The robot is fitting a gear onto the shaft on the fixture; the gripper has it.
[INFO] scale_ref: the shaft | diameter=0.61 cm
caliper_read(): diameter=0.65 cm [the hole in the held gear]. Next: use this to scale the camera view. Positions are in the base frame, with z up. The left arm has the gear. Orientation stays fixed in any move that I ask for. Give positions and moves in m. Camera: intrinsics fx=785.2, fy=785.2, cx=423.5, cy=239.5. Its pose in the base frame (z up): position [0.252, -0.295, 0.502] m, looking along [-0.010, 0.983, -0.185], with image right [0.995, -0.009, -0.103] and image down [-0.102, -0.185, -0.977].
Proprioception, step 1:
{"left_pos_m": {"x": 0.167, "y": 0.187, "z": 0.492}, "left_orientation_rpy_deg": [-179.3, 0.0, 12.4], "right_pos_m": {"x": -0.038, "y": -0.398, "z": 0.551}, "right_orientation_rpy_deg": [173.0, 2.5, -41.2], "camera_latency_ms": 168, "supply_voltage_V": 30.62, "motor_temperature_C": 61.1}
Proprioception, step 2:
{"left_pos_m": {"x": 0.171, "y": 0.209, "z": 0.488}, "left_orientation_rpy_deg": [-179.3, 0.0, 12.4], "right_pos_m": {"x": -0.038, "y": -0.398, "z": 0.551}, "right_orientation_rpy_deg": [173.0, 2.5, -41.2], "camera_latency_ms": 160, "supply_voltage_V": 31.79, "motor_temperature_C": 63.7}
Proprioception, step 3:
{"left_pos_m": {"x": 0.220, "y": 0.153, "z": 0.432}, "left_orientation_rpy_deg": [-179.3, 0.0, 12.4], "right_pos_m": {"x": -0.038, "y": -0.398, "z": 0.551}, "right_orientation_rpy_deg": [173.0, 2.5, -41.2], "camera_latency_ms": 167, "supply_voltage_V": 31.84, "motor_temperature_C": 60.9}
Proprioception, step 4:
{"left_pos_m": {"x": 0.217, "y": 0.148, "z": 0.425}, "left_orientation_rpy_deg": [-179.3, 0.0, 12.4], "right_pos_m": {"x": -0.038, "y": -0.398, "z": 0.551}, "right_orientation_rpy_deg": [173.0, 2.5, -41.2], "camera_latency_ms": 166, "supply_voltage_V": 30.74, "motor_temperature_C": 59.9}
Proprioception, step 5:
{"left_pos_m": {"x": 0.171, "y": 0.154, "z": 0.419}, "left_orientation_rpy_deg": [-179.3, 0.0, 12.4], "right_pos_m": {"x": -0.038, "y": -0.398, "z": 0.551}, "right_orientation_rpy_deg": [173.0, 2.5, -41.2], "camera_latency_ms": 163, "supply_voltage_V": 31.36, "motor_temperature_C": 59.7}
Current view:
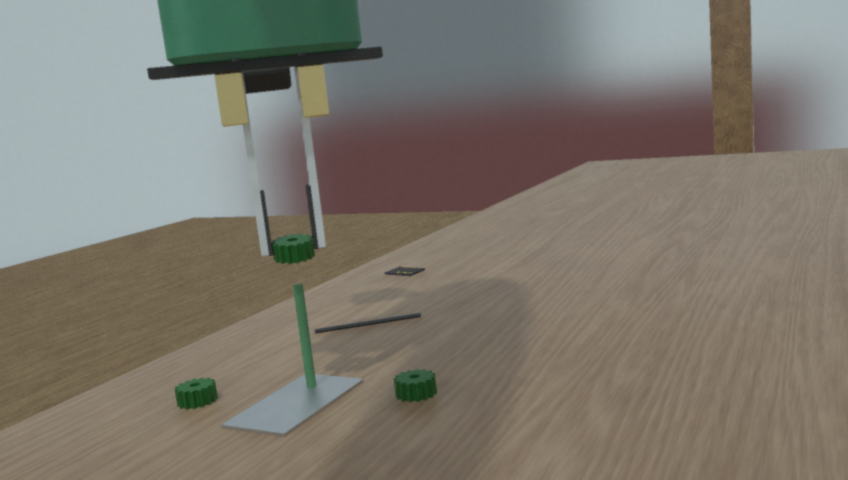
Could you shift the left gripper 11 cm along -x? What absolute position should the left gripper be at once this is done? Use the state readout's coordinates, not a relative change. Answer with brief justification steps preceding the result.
Now at {"x": 0.171, "y": 0.154, "z": 0.419}
Move by {"x": -0.110, "y": 0.000, "z": 0.000}
x: 0.171 - 0.110 = 0.061
y: 0.154 + 0.000 = 0.154
z: 0.419 + 0.000 = 0.419
Answer: {"x": 0.061, "y": 0.154, "z": 0.419}
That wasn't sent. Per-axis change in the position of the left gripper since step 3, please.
{"x": -0.049, "y": 0.001, "z": -0.013}
